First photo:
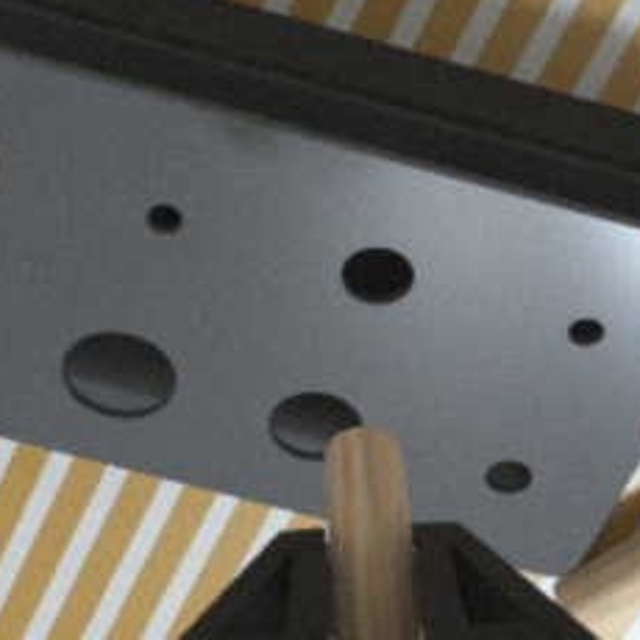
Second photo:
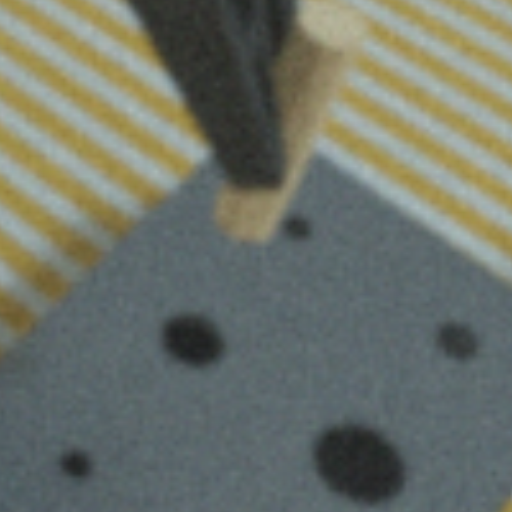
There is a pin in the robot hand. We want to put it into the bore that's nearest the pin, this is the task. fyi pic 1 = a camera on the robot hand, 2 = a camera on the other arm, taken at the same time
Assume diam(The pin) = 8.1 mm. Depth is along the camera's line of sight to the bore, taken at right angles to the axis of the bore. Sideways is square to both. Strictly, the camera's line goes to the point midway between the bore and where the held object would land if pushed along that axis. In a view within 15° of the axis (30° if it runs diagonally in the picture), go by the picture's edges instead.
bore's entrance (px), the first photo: (377, 276)
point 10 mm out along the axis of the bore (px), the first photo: (378, 331)
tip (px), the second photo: (244, 217)
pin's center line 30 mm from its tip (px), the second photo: (322, 46)
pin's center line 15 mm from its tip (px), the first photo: (372, 582)
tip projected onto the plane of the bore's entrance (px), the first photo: (362, 266)
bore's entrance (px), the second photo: (192, 339)
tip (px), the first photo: (363, 455)
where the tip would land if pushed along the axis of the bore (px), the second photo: (178, 345)
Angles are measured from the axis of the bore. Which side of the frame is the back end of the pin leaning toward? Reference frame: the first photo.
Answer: Right
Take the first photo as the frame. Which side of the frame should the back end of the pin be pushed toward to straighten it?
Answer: Left
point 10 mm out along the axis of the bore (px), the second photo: (213, 299)
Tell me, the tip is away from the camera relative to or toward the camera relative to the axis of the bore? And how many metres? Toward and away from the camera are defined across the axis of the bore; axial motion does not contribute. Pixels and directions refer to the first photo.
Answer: toward, 0.0015 m
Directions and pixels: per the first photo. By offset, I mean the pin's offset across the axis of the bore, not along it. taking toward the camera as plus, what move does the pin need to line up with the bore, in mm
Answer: -1.5 mm
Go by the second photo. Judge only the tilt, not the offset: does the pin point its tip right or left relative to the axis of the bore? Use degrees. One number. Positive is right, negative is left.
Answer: +2
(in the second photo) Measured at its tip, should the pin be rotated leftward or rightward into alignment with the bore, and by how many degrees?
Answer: Leftward, 2°
